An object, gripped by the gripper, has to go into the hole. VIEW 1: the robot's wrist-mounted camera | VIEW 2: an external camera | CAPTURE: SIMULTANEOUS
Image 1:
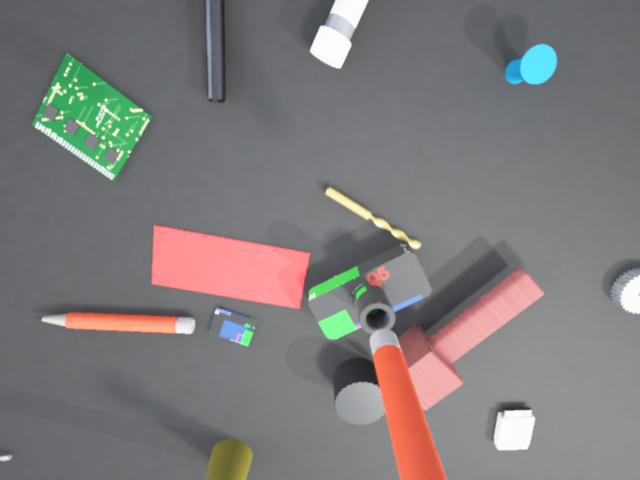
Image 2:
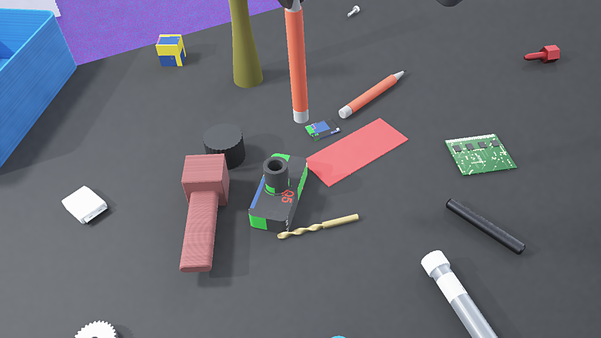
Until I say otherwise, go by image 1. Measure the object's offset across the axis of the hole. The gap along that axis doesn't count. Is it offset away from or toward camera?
Toward
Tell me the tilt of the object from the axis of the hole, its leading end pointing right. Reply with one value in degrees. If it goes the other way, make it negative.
1
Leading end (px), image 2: (301, 119)
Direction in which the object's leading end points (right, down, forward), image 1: [0.01, -0.37, 0.93]
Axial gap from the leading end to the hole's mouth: 61.4 mm
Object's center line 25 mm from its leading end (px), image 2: (299, 93)
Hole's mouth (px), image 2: (275, 164)
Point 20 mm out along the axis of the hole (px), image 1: (383, 337)
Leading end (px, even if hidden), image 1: (382, 339)
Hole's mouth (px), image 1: (377, 319)
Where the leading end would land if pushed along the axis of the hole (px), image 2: (303, 172)
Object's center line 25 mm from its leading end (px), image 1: (394, 380)
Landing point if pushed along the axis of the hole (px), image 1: (364, 281)
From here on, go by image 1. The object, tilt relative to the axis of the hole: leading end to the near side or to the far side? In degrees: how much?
2° to the near side
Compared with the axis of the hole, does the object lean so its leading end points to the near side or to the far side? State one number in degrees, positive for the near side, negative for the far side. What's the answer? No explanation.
2
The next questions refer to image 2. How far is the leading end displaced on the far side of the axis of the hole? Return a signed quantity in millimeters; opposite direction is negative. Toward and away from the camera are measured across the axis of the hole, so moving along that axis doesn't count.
-12.2
